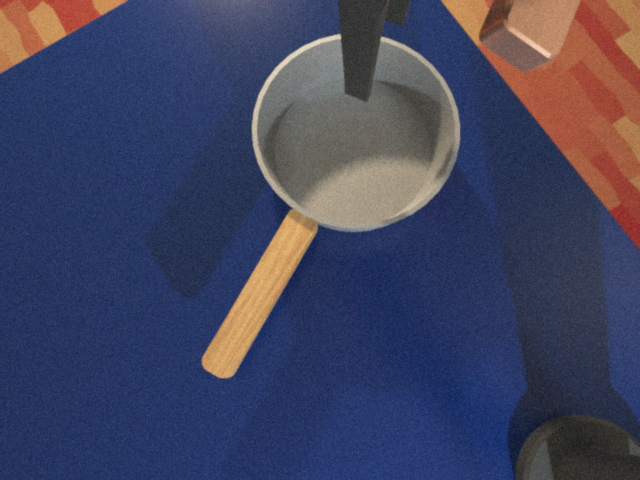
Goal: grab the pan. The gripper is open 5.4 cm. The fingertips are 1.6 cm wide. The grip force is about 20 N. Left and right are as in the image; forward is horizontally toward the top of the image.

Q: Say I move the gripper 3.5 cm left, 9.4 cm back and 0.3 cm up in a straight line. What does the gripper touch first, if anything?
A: Nothing
